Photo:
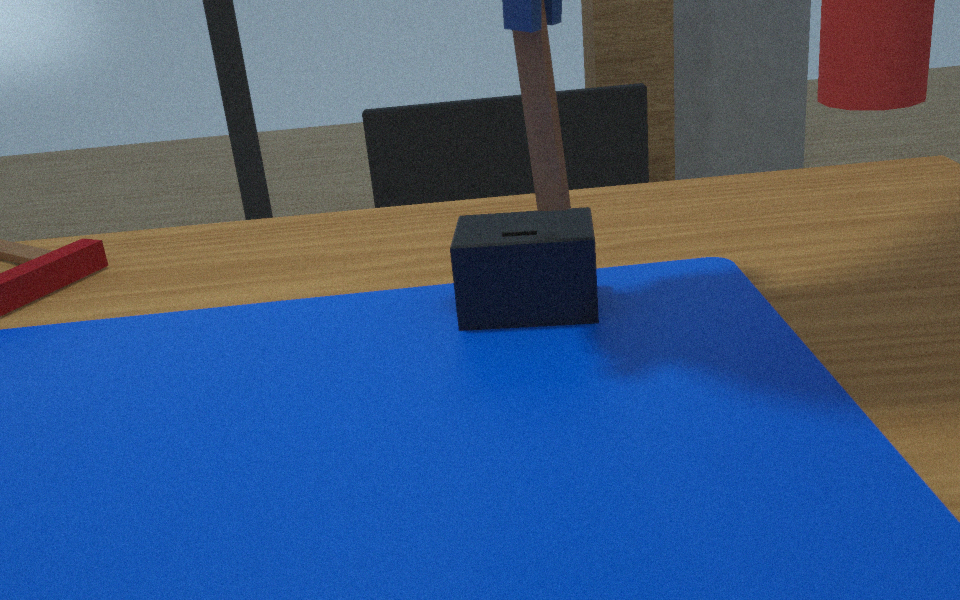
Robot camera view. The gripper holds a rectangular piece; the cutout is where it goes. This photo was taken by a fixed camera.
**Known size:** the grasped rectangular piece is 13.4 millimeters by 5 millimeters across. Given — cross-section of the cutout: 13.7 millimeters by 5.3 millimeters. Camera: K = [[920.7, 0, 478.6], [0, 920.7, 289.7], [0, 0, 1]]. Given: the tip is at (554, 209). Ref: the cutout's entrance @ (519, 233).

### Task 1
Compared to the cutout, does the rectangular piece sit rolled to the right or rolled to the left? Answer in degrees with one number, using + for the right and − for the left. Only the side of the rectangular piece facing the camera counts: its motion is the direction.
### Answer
-34

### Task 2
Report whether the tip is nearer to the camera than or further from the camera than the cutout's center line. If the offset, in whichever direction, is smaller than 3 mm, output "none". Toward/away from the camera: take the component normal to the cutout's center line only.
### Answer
Further

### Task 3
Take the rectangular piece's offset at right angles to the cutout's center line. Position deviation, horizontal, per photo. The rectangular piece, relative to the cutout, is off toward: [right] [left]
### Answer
Right

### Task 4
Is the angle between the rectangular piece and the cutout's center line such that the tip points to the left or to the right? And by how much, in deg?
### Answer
Right, 4 degrees

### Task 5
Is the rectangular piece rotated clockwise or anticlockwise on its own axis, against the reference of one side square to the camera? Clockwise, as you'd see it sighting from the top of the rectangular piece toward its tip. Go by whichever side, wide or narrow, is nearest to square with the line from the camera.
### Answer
Clockwise

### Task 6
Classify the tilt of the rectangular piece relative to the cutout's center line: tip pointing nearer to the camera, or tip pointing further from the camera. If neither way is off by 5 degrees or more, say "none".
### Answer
Nearer

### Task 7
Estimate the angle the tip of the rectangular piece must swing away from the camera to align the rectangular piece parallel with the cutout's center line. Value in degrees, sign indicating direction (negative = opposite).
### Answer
7
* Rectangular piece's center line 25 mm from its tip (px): (545, 146)
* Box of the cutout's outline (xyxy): [502, 230, 536, 236]
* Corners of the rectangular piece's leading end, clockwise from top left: (536, 210), (544, 207), (571, 207), (564, 210)
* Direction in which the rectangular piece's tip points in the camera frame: [0.15, 0.95, 0.26]

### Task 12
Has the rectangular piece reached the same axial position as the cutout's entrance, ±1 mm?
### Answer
No
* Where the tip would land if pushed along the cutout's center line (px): (555, 225)
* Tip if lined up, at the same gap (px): (518, 216)
